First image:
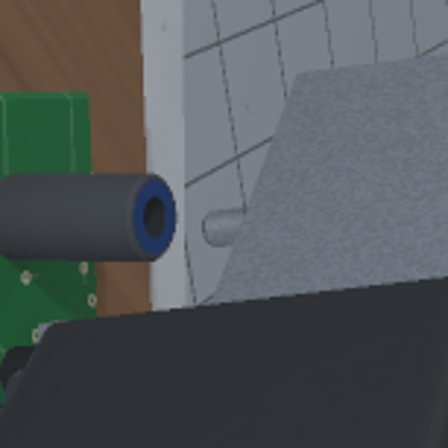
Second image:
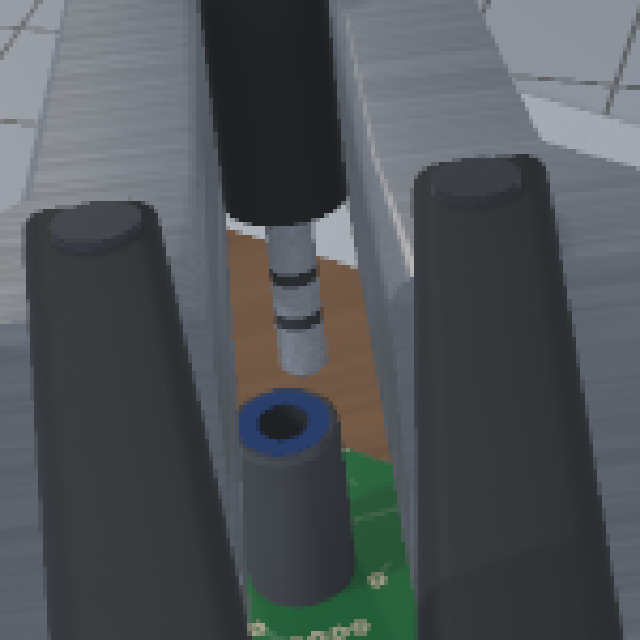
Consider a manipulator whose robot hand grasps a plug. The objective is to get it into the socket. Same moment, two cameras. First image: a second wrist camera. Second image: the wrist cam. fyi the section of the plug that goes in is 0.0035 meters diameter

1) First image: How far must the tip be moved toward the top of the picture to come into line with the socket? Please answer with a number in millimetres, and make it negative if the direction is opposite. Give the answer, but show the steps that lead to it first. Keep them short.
Tip at [207, 230], socket at [154, 217]
Gap along the axis ≈ 4.4 mm
Pushed straight in, it lands at [165, 229]
Its miss has a component of 12.5 px toward the bottom of the picture
Scale that way ≈ 10.55 px/mm
Offset = 12.5 / 10.55 = 1.2 mm
So: 1.2
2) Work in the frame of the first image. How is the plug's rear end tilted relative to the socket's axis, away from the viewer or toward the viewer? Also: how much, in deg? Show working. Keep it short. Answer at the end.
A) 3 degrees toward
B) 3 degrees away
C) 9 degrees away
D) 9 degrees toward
Tip at [207, 230]
10 mm back along its center line: [310, 217]
If it were straight, that would be at [304, 230]
The difference has a component of 8.0 px away from the viewer
At about 5.0 px/mm, that's 8.0 / 5.0 = 1.6 mm
Its rear end leans asin(1.6 / 10) = 9° that way, so its tip points toward the viewer
So: C
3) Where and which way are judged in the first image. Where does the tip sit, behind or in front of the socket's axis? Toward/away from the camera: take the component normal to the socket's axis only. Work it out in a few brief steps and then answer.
The first image: tip at [207, 230], socket at [154, 217]
The second image: tip at [304, 368], socket at [283, 422]
Let g be the gap along the axis, d the offset away from the first image's camera, and s the offset downward in the first image
s ≈ 1.2 mm
In the first image it looks 4.7 mm out along the axis: 0.85 g + 0.53 d = 4.7
In the second image it looks 2.1 mm across the axis (right is positive): 0.65 d + 0.76 s = 2.1
Solving: g = 4.4 mm, d = 1.8 mm
So: behind
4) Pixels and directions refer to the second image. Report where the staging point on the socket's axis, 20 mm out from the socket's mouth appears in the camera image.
[255, 211]
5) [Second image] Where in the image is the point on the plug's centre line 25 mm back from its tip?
[269, 57]
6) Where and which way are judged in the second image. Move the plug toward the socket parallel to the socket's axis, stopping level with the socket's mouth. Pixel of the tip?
[310, 413]
